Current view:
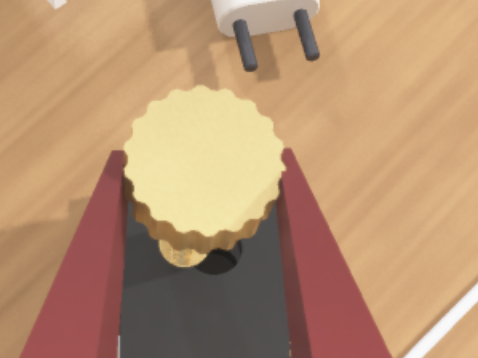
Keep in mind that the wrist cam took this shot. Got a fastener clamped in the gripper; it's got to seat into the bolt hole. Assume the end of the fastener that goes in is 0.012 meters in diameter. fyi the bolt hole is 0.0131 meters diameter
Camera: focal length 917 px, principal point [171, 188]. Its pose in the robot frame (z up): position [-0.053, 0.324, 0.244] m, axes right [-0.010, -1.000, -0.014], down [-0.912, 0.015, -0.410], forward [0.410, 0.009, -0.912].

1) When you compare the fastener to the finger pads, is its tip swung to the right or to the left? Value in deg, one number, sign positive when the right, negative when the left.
-5
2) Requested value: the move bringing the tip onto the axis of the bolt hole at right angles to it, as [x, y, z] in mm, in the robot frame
[-0.2, -6.8, 0.0]
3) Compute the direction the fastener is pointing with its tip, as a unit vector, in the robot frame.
[0.06, 0.07, -1.00]
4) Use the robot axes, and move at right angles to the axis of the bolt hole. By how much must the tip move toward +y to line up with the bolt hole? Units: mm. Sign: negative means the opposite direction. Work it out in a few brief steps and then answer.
Move to the right ≈ 6.8 mm, along [-0.06, -1.00, 0.00]
Move away from the viewer ≈ 0.2 mm, along [1.00, -0.06, 0.00]
y: 6.8 × -1.0 + 0.2 × -0.06 = -6.8 mm
Answer: -6.8
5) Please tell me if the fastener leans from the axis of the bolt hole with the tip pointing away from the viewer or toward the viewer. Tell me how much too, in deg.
Away, 3°
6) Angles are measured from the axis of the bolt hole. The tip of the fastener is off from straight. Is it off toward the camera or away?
away
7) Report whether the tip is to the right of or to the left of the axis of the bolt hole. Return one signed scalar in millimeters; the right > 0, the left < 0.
-6.8
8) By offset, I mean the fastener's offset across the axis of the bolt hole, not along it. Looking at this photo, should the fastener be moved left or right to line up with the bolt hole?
It should be moved right.
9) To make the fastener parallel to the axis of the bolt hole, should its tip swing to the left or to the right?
Right
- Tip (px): [184, 243]
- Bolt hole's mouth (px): [213, 247]
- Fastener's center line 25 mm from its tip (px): [193, 206]
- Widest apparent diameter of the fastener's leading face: 50 px
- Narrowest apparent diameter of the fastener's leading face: 48 px
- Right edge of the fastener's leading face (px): [209, 245]
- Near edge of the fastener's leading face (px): [183, 267]
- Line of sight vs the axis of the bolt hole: 21°
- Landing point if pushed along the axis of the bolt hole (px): [184, 247]
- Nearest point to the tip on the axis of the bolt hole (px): [214, 243]
